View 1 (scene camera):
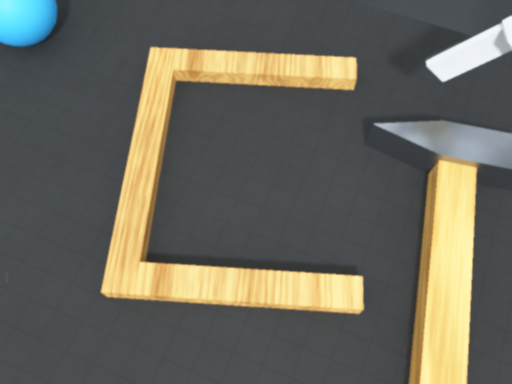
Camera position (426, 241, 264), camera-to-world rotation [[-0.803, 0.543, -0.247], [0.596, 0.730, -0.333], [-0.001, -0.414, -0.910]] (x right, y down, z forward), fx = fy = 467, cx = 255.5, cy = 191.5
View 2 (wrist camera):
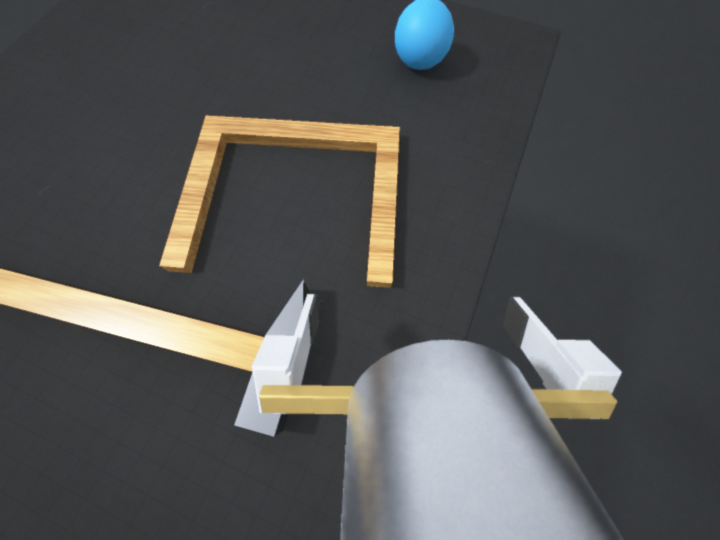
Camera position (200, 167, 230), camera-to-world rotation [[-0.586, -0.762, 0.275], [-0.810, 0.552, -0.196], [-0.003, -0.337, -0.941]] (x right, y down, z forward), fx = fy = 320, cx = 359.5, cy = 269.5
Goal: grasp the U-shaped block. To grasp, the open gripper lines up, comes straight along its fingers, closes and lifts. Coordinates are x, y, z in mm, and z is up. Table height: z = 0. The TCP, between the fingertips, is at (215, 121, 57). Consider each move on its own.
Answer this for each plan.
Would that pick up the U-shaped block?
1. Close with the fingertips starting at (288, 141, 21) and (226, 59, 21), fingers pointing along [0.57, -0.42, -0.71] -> No
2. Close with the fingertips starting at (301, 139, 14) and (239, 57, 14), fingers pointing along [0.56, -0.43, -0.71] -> Yes
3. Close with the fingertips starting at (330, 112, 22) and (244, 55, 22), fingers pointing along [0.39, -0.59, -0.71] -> No
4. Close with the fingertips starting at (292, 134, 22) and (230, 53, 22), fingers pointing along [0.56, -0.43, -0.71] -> No
